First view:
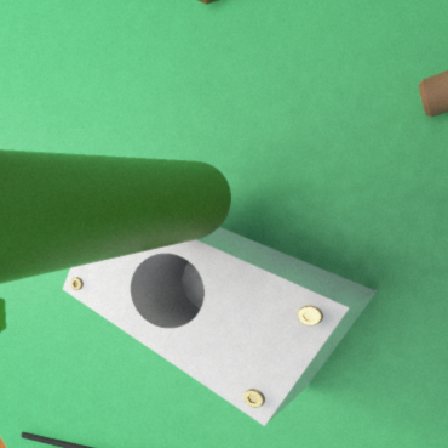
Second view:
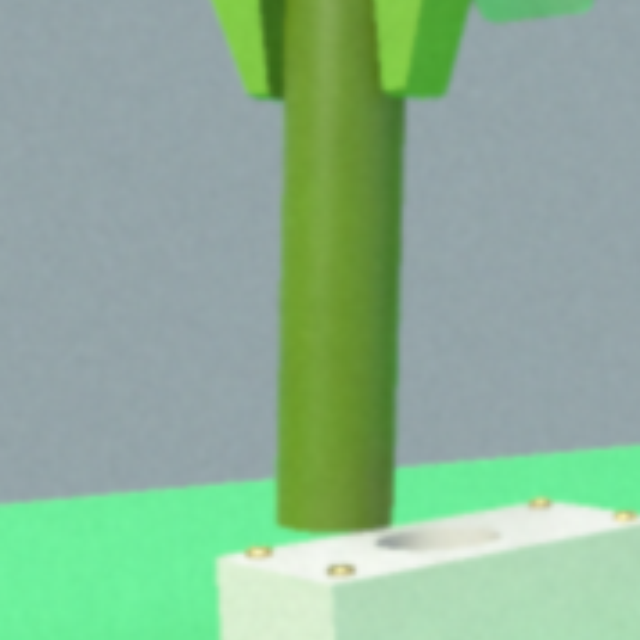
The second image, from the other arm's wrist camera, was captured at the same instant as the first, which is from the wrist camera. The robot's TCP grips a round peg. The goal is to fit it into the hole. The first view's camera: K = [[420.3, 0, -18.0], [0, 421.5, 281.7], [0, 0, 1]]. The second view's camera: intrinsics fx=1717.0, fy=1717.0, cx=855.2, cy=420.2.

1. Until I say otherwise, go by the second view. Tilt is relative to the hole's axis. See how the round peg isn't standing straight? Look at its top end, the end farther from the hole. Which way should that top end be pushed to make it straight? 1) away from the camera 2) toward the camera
1

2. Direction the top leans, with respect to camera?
Toward the camera.

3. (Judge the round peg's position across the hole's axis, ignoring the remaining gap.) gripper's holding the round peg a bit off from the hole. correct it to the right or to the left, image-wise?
to the right

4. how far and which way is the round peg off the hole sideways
19.7 mm left

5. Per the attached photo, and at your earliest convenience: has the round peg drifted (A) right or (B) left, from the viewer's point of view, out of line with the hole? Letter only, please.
B

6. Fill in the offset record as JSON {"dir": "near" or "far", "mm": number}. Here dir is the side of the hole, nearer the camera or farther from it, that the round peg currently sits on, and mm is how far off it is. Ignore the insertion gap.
{"dir": "far", "mm": 20.4}

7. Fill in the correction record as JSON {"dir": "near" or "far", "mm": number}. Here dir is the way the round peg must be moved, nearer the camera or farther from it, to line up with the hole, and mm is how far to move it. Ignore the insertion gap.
{"dir": "near", "mm": 20.4}

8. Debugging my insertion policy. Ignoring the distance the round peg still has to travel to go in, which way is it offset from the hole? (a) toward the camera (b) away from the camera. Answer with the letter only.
b

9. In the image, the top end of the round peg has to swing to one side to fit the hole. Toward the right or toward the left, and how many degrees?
Toward the left, 4°

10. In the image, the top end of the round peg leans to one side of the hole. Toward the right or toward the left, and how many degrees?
Toward the right, 4°
